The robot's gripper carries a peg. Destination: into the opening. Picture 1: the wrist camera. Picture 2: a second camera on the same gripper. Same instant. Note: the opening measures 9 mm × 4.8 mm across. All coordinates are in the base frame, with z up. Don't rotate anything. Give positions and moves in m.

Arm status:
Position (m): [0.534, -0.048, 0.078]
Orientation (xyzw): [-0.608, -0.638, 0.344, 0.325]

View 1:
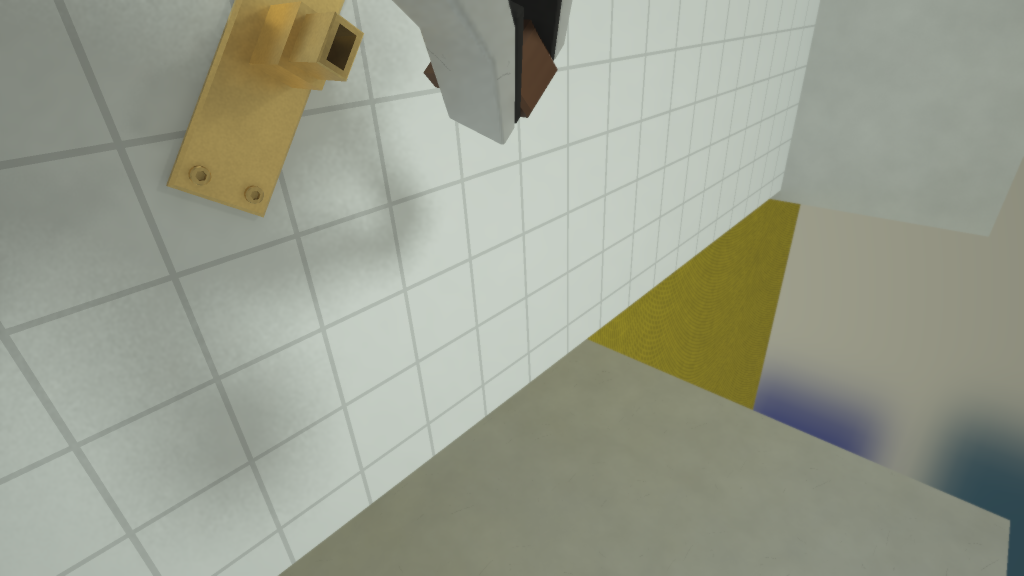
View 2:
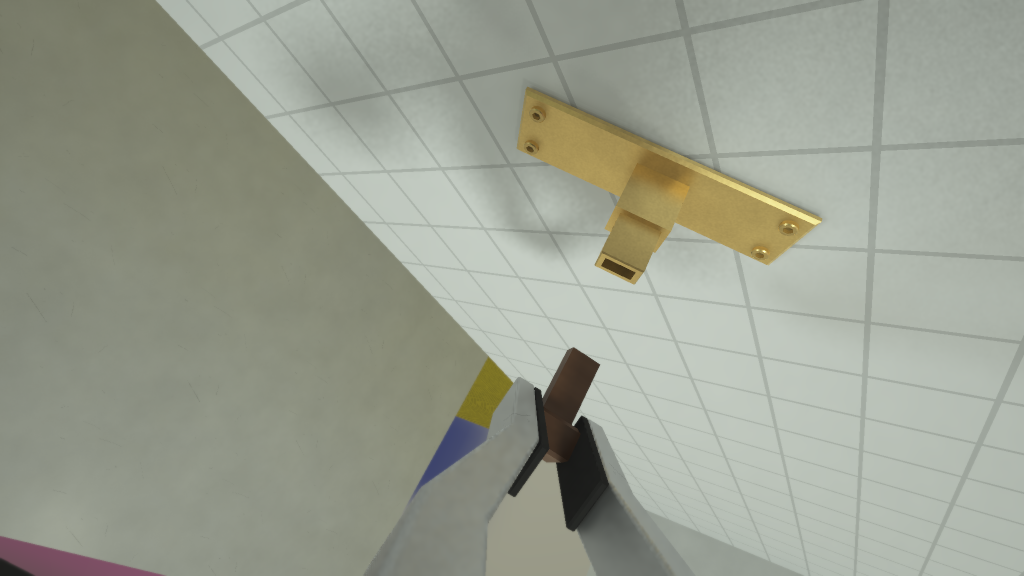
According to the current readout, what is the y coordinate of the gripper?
-0.048 m
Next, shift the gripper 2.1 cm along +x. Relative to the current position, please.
[0.021, 0.000, 0.000]
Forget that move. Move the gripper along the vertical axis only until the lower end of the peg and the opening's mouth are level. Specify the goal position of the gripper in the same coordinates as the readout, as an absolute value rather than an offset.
[0.534, -0.048, 0.054]
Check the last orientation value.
[-0.608, -0.638, 0.344, 0.325]
